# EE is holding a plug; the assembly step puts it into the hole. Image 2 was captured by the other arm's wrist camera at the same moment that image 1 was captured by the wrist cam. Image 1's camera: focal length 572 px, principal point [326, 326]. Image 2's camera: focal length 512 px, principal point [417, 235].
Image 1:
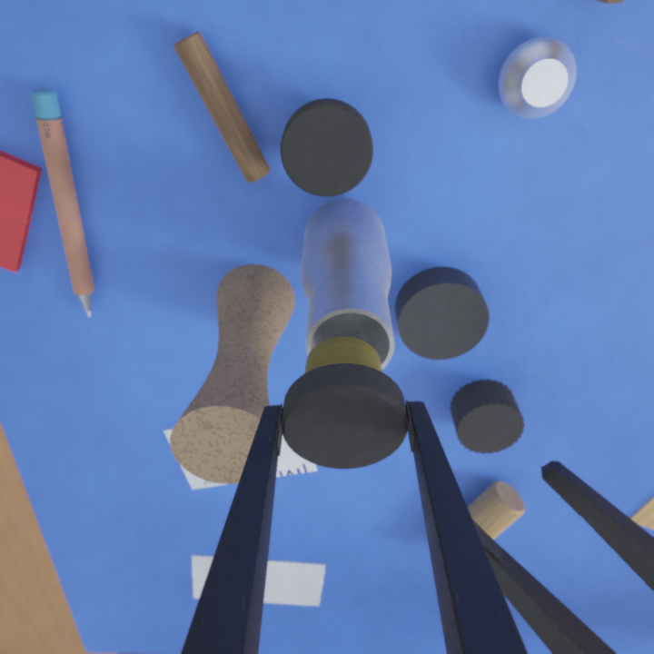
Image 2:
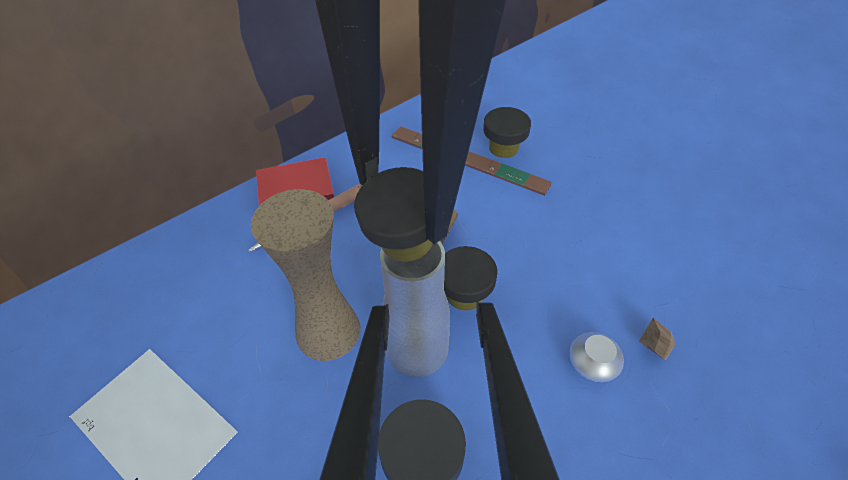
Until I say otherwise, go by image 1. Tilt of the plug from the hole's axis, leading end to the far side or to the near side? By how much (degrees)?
Near side, 6.8°
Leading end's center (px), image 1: [343, 365]
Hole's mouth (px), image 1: [350, 346]
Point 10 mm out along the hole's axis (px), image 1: [351, 363]
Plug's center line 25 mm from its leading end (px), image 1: [344, 420]
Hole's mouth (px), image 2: [412, 254]
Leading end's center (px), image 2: [406, 238]
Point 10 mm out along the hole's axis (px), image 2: [411, 241]
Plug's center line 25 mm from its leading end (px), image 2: [399, 205]
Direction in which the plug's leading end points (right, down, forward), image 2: [0.11, 0.57, 0.81]
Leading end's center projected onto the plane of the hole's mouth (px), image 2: [407, 251]
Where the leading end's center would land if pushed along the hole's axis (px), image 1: [342, 348]
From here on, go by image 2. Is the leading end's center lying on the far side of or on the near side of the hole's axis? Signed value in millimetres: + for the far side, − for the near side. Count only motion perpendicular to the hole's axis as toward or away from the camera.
2
